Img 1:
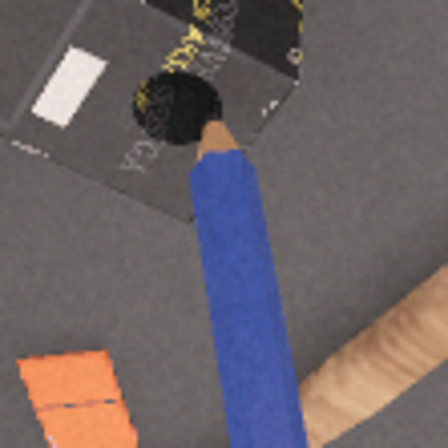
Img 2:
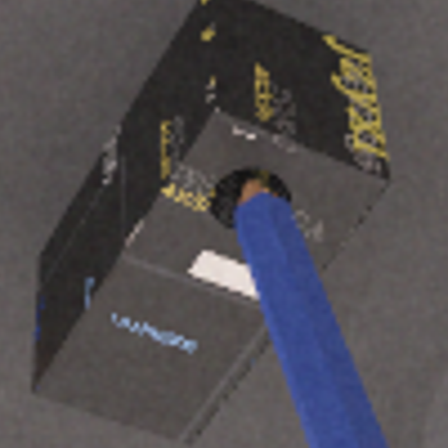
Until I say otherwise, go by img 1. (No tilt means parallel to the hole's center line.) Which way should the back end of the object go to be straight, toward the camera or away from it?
Toward the camera, by 6°.
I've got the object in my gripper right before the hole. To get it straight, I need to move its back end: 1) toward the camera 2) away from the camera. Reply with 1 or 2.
1
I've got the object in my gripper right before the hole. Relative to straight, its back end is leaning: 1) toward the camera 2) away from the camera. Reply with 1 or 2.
2
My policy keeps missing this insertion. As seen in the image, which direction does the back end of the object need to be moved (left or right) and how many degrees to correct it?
Left, 11 degrees
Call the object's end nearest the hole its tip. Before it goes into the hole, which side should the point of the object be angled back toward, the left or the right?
It should be angled back toward the right.
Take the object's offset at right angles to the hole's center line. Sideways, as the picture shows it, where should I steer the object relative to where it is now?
Further left
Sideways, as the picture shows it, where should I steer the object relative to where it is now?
Further left
